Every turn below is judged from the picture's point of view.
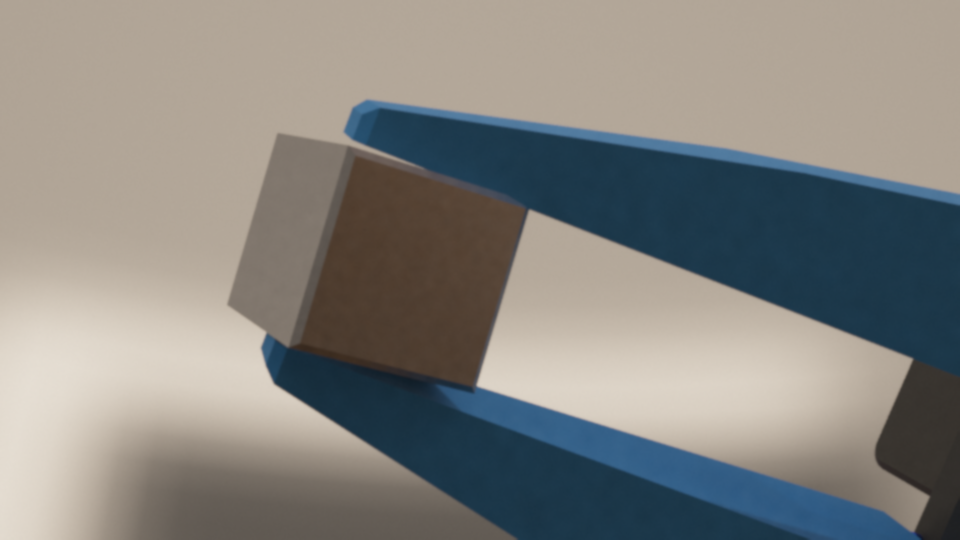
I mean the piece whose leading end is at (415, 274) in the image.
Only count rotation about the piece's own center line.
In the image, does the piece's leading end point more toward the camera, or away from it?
toward
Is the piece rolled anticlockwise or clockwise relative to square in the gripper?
anticlockwise
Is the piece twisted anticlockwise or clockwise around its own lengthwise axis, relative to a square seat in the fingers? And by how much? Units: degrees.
anticlockwise, 3 degrees
